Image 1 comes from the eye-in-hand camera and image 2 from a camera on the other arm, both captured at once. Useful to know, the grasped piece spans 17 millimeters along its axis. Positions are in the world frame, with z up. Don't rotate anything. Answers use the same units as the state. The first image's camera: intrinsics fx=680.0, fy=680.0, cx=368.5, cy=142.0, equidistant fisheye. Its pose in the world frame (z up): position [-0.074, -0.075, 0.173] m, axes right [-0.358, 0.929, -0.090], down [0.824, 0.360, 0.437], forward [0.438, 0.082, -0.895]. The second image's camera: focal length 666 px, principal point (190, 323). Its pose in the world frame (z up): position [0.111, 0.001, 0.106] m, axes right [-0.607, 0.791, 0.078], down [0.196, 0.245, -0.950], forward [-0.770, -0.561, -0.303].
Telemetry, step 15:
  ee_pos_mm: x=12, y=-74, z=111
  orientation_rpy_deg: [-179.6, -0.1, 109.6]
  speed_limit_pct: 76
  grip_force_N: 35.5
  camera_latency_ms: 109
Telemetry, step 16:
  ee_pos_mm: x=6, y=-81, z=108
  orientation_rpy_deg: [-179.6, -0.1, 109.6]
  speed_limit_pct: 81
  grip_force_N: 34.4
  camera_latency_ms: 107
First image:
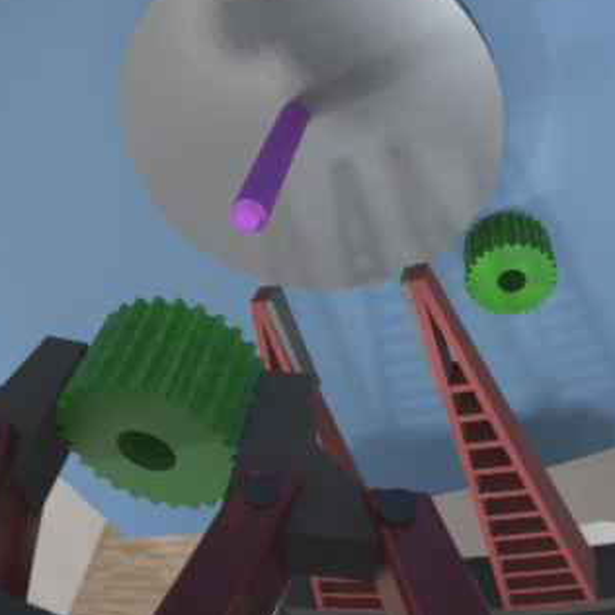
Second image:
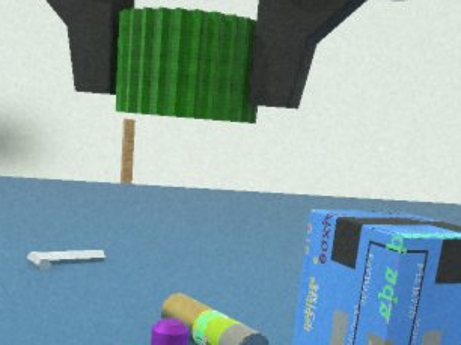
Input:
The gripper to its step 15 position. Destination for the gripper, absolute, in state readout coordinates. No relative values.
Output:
x=12, y=-74, z=111

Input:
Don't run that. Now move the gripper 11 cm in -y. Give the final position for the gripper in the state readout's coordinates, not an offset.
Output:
x=6, y=-191, z=108
